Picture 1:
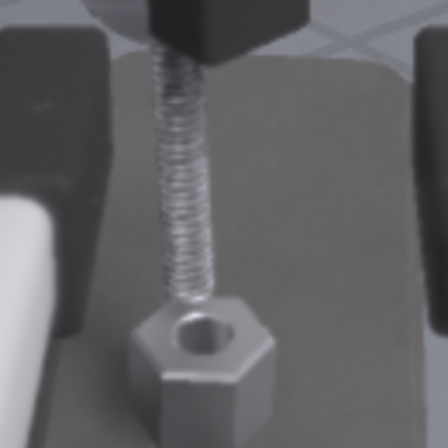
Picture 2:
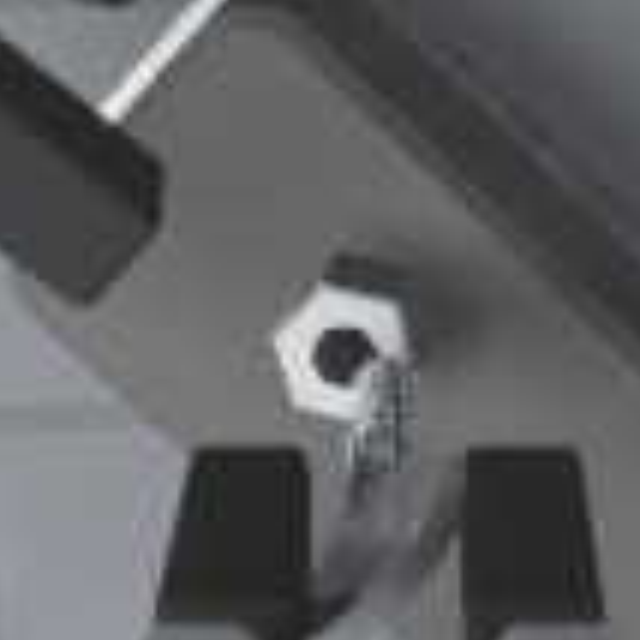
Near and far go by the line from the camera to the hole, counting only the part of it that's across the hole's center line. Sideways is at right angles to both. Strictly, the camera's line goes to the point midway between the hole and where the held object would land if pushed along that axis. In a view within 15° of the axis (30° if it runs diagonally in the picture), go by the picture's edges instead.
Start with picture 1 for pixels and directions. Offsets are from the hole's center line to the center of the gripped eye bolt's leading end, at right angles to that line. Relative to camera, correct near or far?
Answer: Near
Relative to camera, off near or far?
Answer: Far
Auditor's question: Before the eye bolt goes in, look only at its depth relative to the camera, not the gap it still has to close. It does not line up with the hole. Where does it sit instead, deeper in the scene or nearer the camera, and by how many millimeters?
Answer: Deeper in the scene, 2.9 mm
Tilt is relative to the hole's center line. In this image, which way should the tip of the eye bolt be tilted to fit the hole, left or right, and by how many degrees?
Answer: Left, 4 degrees
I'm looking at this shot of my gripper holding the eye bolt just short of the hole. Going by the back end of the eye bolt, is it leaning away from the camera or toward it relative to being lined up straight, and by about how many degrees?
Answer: Away from the camera, 5°
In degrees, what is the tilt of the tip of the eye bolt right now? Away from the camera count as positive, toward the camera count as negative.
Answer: -5°
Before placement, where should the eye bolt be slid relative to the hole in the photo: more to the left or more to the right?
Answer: It should be slid more to the right.
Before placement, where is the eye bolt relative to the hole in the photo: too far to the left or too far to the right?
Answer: It's too far to the left.
